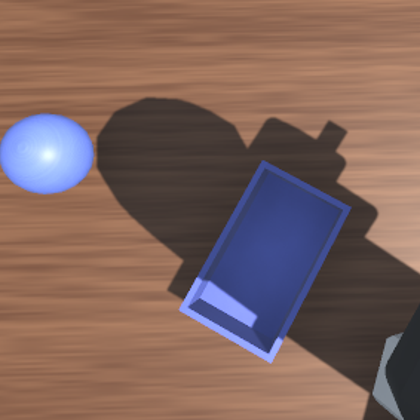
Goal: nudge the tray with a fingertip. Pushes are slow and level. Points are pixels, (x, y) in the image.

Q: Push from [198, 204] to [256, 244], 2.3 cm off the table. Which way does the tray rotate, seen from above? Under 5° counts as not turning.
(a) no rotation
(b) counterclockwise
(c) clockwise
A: a
